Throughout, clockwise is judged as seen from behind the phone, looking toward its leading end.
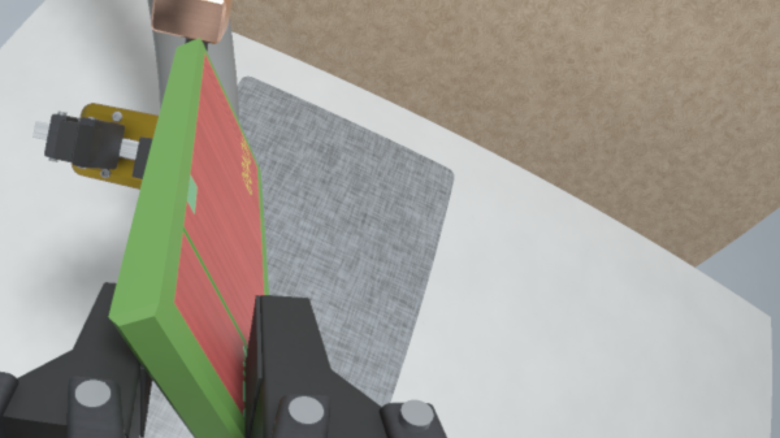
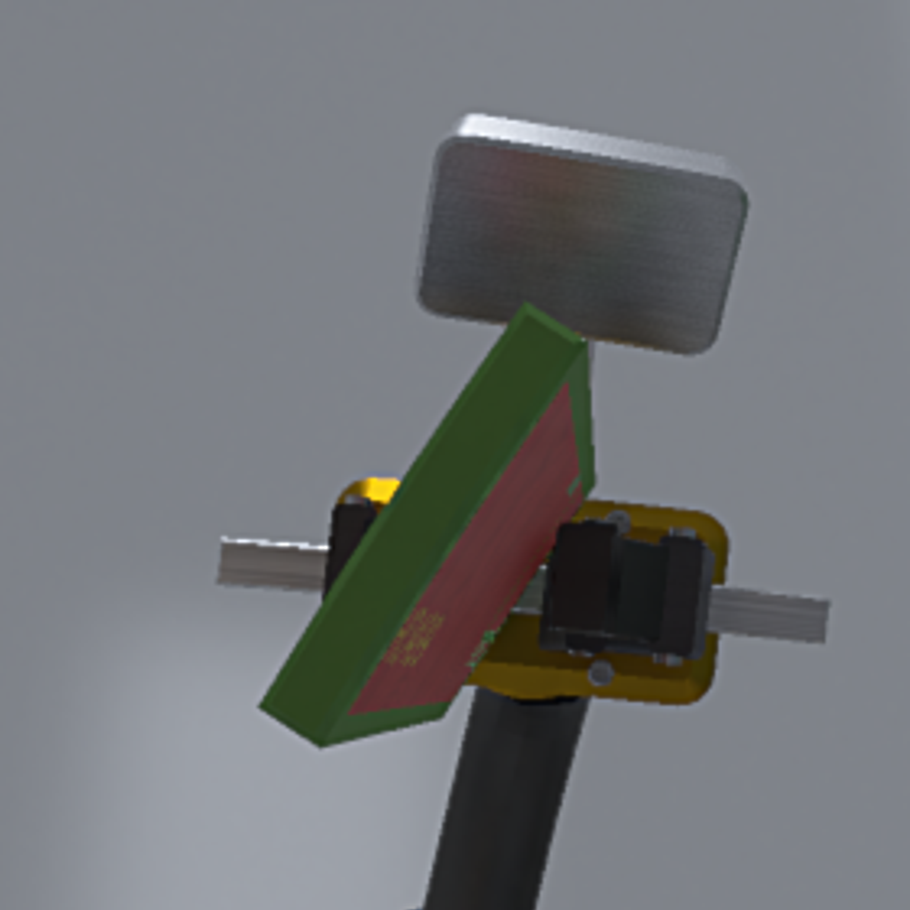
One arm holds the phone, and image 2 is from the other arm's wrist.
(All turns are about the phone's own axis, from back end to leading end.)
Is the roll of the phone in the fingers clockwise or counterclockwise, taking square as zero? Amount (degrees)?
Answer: counterclockwise, 27 deg
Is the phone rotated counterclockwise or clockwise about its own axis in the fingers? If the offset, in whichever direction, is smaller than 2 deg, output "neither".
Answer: counterclockwise
